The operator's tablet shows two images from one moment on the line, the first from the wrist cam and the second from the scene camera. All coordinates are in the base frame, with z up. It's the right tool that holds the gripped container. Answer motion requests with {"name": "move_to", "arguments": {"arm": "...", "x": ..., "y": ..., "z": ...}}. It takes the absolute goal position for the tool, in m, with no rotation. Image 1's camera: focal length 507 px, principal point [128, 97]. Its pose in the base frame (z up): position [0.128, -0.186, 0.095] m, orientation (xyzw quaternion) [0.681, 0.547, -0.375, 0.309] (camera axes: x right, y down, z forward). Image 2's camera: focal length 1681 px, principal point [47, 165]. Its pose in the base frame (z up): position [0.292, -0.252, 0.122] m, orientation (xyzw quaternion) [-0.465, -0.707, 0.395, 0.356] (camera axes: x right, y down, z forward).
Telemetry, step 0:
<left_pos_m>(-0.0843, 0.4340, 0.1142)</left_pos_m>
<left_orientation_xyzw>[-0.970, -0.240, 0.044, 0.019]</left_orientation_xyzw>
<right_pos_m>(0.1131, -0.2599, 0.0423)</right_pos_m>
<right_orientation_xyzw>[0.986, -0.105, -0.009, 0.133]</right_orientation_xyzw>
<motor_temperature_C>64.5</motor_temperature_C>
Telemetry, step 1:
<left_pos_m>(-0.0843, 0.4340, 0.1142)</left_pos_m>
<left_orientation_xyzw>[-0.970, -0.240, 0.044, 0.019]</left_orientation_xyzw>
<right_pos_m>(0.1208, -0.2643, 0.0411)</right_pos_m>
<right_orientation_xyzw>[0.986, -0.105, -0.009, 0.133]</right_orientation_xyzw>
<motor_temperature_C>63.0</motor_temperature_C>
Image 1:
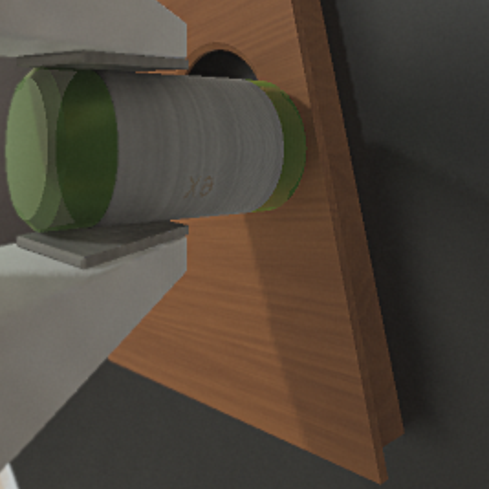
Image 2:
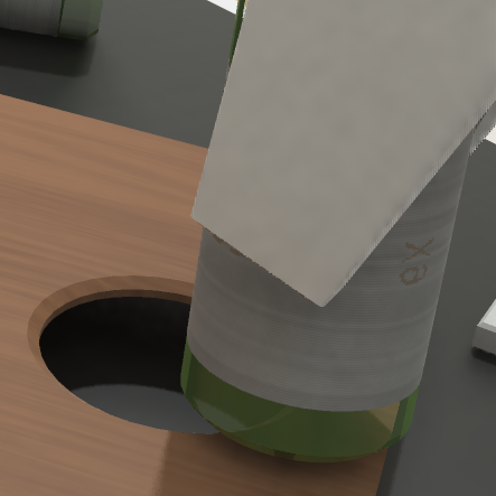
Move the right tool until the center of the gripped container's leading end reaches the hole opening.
{"name": "move_to", "arguments": {"arm": "right", "x": 0.1114, "y": -0.2814, "z": 0.0386}}
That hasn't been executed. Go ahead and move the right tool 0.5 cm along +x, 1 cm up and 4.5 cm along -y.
{"name": "move_to", "arguments": {"arm": "right", "x": 0.1258, "y": -0.3093, "z": 0.0511}}
